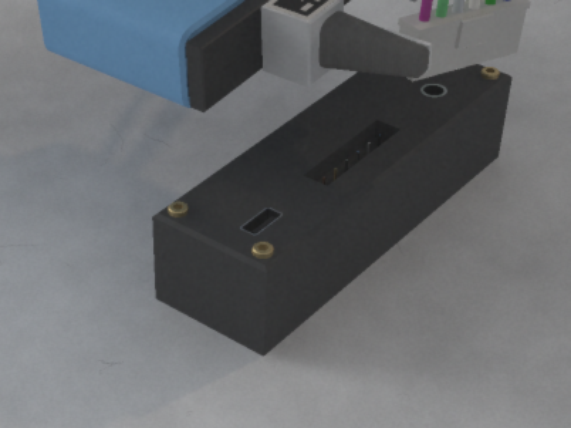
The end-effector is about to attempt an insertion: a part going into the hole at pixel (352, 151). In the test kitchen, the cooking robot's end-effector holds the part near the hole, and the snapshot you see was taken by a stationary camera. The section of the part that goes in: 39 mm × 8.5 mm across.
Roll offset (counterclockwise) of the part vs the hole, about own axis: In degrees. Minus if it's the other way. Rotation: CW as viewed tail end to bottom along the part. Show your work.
Across its bottom, its midline runs from [446, 55] to [465, 67]
Matched to the hole, that would run from [442, 57] to [468, 66]
So it's rolled about 18° clockwise
Answer: -18
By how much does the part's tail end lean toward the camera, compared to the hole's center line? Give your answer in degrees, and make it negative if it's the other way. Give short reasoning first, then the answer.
Bottom at [455, 61]
10 mm back along its center line: [461, 29]
If it were straight, that would be at [460, 30]
The difference has a component of 1.2 px away from the camera
At about 1.7 px/mm, that's 1.2 / 1.7 = 0.7 mm
Its tail end leans asin(0.7 / 10) = 4° that way, so its bottom points toward the camera
Answer: -4
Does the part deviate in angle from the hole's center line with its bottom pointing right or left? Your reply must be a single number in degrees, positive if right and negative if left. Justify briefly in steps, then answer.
Bottom at [455, 61]
10 mm back along its center line: [461, 29]
If it were straight, that would be at [460, 30]
The difference has a component of 1.8 px right
At about 3.62 px/mm, that's 1.8 / 3.62 = 0.5 mm
Its tail end leans asin(0.5 / 10) = 3° that way, so its bottom points left
Answer: -3
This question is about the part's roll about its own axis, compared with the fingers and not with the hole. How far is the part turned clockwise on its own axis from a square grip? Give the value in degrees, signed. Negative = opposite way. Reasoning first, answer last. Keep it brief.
Across its bottom, its midline runs from [446, 55] to [465, 67]
Square in the fingers, that would run from [442, 57] to [468, 66]
So it's rolled about 19° clockwise
Answer: 19
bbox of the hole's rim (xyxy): [302, 119, 400, 185]
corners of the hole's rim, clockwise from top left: [302, 175], [376, 119], [400, 129], [327, 185]
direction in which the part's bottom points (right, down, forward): [-0.01, 0.78, 0.62]
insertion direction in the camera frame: [0.05, 0.74, 0.67]
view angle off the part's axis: 65°
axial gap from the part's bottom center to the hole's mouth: 33.2 mm
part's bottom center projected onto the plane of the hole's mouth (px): [442, 158]
